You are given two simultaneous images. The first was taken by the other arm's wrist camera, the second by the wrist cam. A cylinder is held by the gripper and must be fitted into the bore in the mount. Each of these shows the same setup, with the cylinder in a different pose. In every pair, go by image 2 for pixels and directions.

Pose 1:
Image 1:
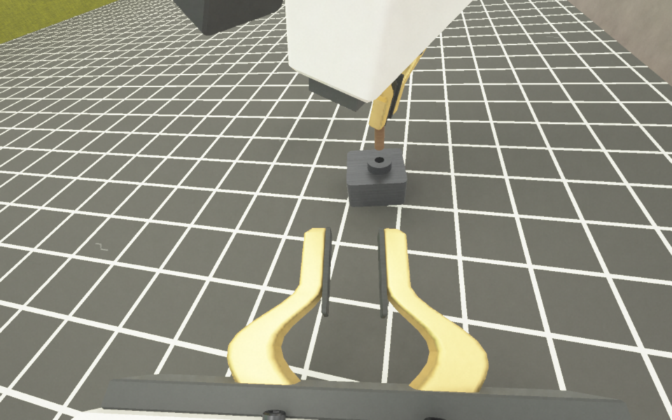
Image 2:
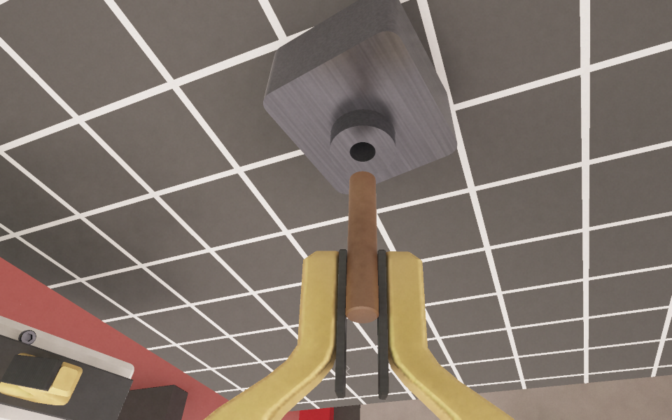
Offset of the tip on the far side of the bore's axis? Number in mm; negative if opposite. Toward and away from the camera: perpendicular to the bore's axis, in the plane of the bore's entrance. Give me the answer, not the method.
-0.1
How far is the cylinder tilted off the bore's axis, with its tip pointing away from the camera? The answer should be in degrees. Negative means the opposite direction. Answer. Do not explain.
0
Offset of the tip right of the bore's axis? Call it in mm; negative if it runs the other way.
0.0
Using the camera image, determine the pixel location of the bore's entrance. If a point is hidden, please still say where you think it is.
[362, 152]
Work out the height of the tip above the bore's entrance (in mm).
9.4

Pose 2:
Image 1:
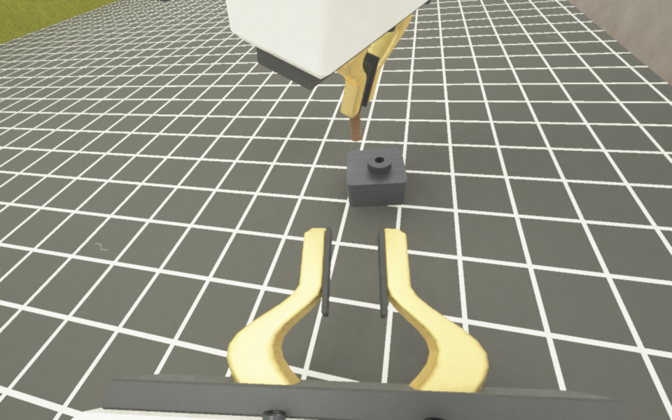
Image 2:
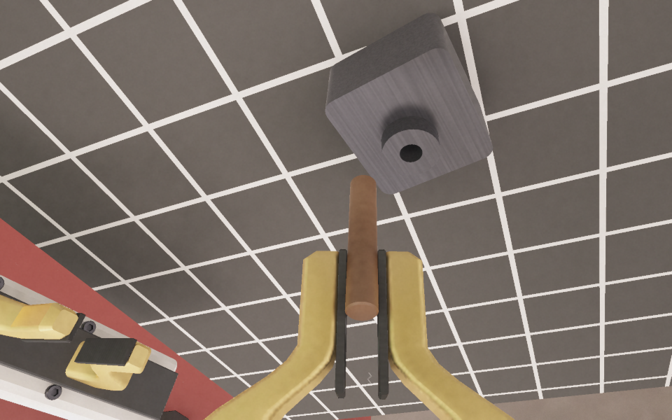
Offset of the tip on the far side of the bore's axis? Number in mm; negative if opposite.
-9.4
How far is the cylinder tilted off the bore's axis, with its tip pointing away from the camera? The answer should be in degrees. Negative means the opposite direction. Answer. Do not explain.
0
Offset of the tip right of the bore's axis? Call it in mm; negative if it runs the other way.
-12.0
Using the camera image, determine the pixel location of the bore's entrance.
[411, 153]
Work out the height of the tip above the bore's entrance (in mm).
21.7

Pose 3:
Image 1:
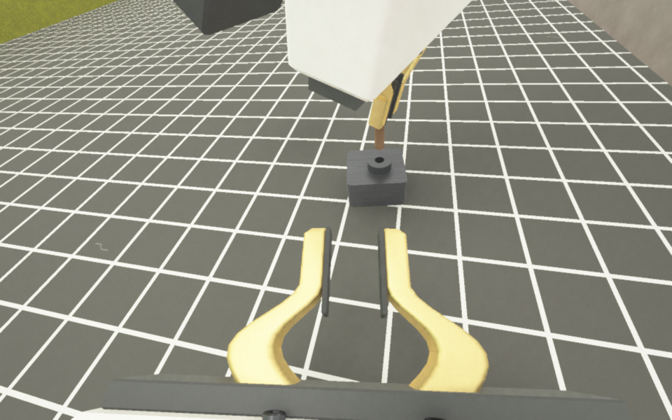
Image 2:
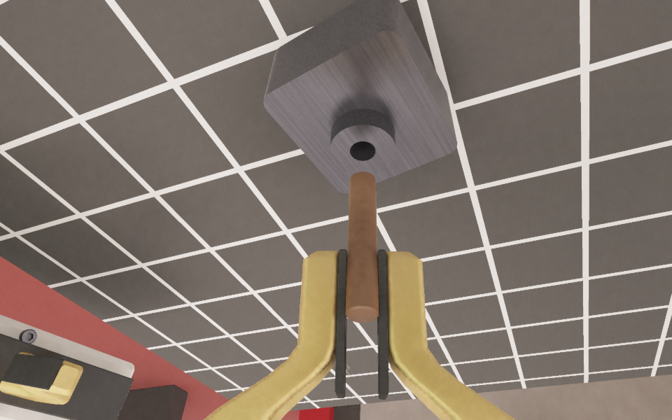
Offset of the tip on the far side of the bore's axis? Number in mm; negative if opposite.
0.0
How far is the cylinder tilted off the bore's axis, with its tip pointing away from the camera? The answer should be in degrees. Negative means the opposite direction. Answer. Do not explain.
0
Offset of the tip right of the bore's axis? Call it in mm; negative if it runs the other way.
0.0
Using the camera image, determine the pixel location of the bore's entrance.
[362, 151]
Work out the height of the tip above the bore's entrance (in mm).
9.7
